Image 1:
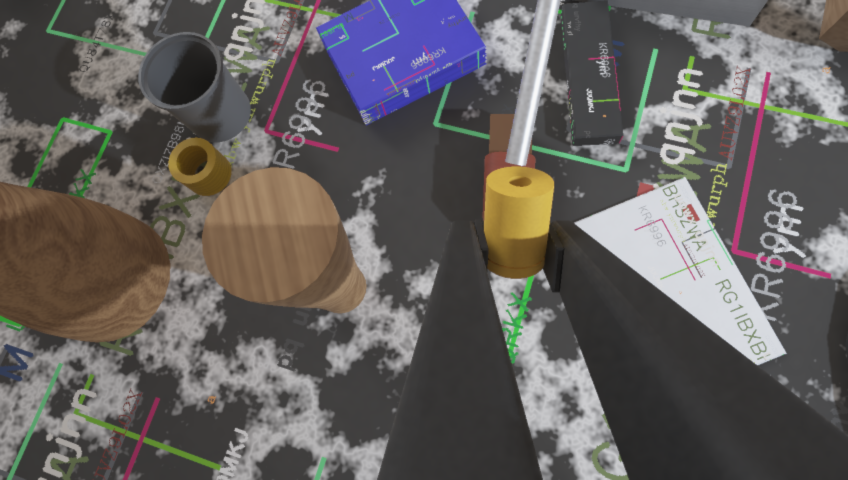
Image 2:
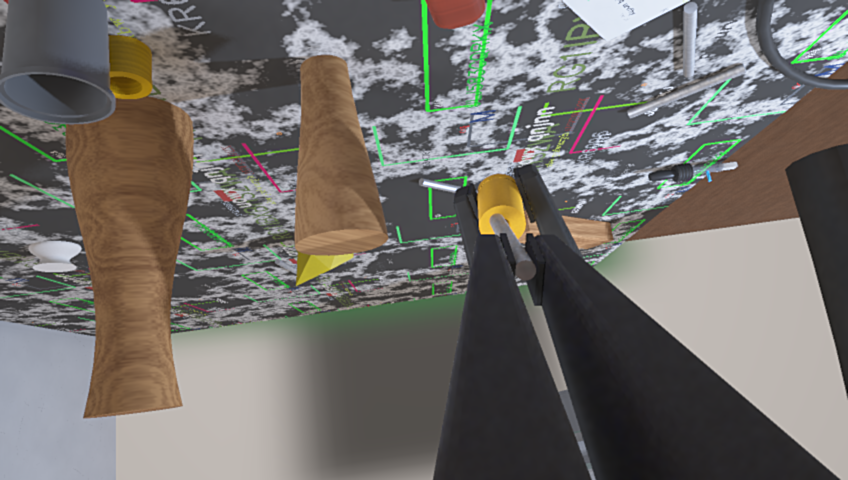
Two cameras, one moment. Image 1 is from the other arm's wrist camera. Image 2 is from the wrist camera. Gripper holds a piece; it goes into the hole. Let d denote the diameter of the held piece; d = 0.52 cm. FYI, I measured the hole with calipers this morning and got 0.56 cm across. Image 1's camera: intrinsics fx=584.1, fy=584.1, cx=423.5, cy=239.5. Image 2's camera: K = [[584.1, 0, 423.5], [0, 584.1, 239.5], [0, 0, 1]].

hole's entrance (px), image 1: (520, 181)
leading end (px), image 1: (515, 163)
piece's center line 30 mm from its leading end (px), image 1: (541, 36)
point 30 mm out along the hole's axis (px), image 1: (531, 56)
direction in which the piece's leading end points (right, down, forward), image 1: [-0.16, 0.96, 0.24]
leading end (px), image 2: (496, 220)
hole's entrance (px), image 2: (502, 225)
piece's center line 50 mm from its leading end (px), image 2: (518, 258)
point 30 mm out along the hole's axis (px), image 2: (508, 278)
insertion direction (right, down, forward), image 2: [0.05, -0.57, 0.82]
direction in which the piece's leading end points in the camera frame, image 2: [0.01, -0.23, 0.97]
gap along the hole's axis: 2.7 mm
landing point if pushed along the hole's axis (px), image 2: (496, 216)
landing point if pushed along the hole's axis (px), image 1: (514, 173)
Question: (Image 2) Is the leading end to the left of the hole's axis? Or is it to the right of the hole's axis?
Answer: left
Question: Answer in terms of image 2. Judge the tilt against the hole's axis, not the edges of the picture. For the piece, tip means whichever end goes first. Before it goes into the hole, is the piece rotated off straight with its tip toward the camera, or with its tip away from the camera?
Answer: It's rotated with its tip away from the camera.
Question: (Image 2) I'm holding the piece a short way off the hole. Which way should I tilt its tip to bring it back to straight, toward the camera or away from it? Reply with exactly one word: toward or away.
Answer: toward
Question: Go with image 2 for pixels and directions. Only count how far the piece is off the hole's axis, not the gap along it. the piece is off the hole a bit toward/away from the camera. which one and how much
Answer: toward, 4.0 mm
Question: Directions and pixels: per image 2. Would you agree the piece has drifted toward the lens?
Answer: Yes
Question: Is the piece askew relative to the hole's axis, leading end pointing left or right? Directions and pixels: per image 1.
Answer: left
